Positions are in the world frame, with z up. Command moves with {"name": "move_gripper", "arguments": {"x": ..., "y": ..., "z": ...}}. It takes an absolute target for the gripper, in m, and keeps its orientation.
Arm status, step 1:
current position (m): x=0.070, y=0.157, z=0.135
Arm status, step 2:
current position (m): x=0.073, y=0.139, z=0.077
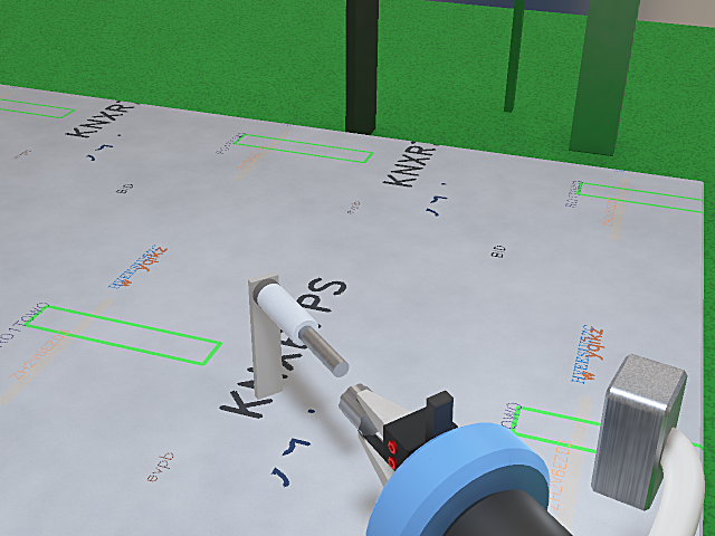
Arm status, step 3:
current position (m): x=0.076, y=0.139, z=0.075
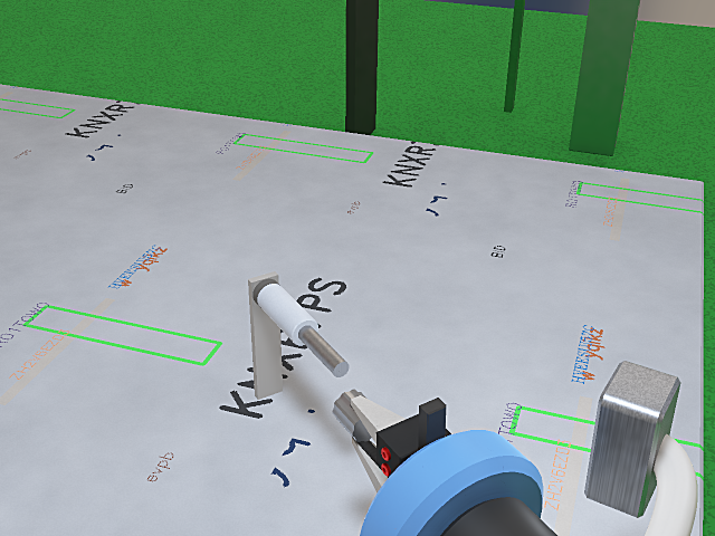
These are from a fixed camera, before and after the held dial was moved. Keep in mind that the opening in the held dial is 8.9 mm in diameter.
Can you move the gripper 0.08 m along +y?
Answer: {"name": "move_gripper", "arguments": {"x": 0.076, "y": 0.219, "z": 0.075}}

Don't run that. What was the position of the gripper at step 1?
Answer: x=0.070, y=0.157, z=0.135

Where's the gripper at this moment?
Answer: x=0.076, y=0.139, z=0.075
